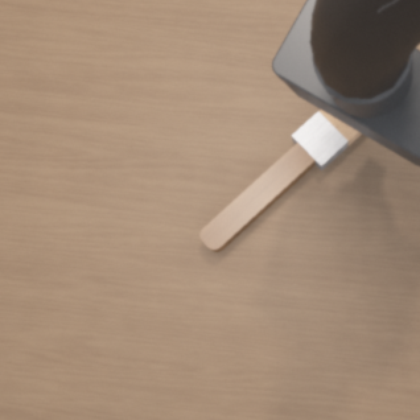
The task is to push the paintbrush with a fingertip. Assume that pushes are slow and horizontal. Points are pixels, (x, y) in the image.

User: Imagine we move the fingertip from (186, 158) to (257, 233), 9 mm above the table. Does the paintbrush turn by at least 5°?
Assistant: Yes
